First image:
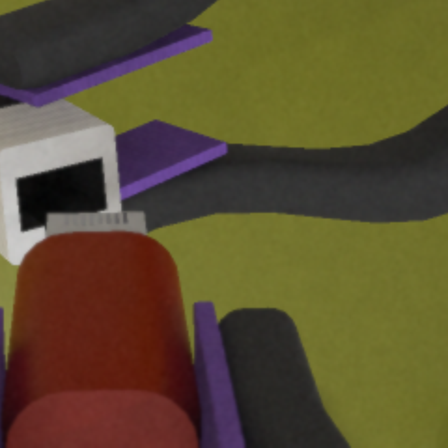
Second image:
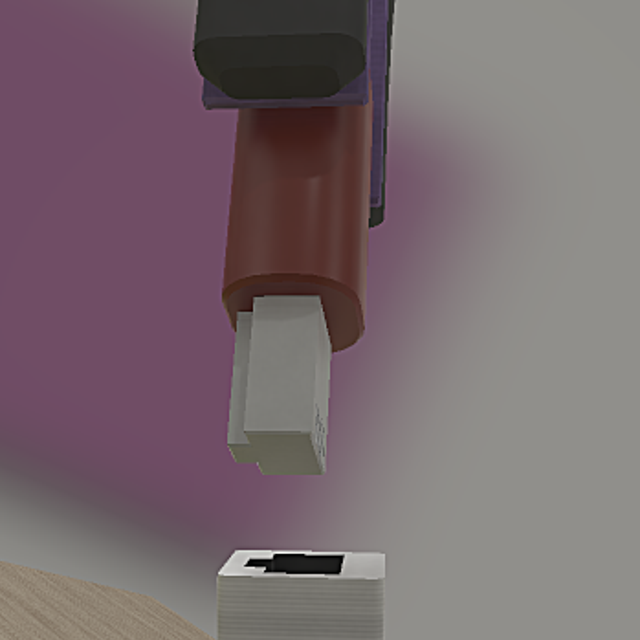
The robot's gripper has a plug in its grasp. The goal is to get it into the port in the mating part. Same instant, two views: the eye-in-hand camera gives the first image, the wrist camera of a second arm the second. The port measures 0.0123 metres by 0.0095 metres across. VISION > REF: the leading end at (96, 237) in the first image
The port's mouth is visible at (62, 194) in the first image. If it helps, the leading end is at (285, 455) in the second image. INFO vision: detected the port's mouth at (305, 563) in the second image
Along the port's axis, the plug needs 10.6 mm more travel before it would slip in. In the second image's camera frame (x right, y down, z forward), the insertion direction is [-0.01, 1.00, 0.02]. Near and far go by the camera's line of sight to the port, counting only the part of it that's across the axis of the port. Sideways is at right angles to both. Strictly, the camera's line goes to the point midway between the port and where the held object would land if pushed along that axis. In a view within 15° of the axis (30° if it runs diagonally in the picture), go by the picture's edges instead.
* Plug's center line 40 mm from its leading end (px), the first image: (100, 404)
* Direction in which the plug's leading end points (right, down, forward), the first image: [0.00, -0.19, 0.98]
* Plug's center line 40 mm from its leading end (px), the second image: (306, 119)
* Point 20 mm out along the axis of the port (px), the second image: (308, 361)
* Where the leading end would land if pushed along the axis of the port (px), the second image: (284, 562)
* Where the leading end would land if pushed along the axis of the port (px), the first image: (60, 211)

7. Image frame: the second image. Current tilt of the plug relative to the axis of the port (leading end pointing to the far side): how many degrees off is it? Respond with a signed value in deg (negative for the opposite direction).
-25.2

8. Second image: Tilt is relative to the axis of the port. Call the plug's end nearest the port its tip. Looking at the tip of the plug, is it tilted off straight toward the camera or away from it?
Toward

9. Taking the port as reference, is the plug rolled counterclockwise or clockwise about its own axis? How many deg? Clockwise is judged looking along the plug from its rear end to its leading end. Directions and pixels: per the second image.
Clockwise, 3.9°

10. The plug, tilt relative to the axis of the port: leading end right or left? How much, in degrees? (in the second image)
Left, 2.5°

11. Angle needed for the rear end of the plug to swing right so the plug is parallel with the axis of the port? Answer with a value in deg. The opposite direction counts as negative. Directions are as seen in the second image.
-2.5

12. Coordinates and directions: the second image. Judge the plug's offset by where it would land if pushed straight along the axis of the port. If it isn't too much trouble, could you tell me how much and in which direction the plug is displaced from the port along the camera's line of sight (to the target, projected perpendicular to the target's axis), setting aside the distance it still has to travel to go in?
0.7 mm away from the camera

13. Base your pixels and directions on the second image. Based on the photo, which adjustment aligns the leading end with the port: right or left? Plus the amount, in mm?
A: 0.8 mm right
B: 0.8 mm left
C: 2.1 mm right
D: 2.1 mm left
C

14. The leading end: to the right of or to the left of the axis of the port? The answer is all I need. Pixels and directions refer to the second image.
Left

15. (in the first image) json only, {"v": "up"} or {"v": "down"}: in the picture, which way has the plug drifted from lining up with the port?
{"v": "down"}

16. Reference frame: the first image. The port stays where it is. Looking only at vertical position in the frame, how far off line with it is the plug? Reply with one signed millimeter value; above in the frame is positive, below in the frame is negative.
-1.9 mm

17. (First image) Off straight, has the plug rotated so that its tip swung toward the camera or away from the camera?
Away from the camera
